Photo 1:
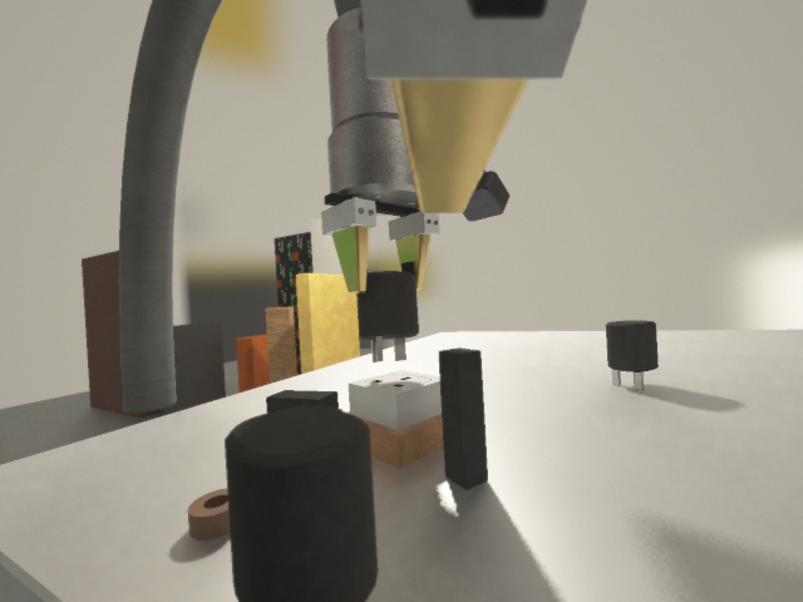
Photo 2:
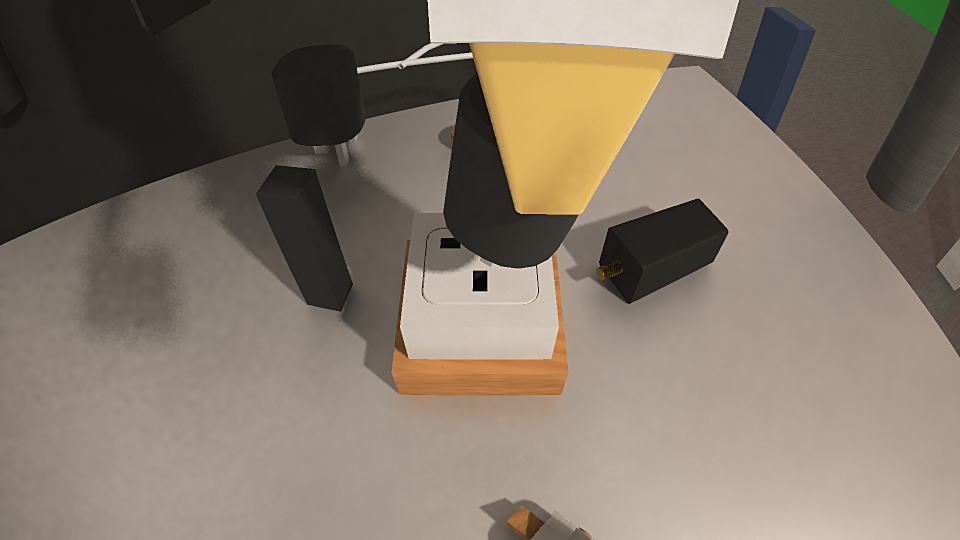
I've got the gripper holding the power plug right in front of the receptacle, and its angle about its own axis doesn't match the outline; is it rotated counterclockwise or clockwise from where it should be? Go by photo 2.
It's rotated 30° clockwise from where it should be.
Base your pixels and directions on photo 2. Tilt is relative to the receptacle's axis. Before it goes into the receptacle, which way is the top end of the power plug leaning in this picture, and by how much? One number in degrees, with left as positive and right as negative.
-9°
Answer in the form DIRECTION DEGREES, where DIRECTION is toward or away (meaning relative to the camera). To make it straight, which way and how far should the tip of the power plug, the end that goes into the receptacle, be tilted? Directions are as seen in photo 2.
toward 7
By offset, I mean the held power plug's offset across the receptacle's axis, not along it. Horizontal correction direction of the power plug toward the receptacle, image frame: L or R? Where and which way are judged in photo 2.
L
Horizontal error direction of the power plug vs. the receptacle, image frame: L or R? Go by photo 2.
R
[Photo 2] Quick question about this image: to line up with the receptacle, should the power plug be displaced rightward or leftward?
It should be displaced leftward.
